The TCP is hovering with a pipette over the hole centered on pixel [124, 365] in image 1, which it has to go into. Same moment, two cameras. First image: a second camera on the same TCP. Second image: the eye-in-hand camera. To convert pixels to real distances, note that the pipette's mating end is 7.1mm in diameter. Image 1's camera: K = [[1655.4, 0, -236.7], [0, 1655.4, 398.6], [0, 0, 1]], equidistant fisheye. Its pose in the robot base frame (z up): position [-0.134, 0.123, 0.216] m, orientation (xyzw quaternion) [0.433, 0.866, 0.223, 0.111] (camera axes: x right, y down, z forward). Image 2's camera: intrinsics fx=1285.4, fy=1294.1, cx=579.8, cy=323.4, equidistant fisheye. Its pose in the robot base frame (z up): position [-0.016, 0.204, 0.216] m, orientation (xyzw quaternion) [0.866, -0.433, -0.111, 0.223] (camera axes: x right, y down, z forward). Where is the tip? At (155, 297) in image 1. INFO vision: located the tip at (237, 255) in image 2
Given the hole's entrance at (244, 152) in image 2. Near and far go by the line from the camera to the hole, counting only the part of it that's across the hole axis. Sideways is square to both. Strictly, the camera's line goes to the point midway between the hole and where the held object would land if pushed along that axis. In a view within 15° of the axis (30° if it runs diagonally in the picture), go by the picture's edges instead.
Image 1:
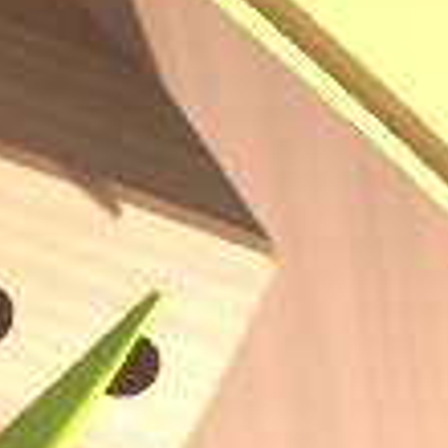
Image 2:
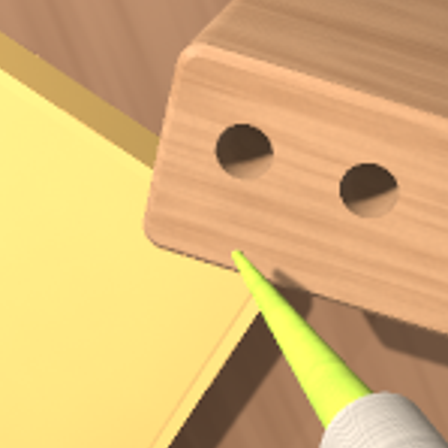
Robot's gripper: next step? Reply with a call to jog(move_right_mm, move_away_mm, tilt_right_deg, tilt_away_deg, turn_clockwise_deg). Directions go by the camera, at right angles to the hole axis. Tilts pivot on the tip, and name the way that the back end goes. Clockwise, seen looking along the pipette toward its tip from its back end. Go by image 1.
jog(-5.9, 10.2, 26, 15, 0)
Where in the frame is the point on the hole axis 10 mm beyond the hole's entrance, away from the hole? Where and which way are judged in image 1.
(143, 410)
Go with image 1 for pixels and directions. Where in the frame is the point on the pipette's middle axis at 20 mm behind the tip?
(90, 375)
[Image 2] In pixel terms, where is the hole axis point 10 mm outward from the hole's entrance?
(226, 181)
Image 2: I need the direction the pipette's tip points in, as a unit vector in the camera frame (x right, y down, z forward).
[-0.50, -0.42, 0.76]
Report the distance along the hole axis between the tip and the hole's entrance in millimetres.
7.3 mm
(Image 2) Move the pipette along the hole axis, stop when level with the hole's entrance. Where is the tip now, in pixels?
(249, 231)
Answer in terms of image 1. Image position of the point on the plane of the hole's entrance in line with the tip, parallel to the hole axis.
(141, 267)
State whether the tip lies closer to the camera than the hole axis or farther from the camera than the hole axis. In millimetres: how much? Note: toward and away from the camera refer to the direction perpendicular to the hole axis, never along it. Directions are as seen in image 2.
10.0 mm farther
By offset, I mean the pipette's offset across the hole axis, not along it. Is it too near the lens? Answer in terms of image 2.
No
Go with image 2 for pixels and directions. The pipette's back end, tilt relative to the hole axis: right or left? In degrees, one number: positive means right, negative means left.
+24
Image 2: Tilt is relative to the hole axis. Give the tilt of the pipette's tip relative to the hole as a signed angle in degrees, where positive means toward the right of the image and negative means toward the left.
-24°
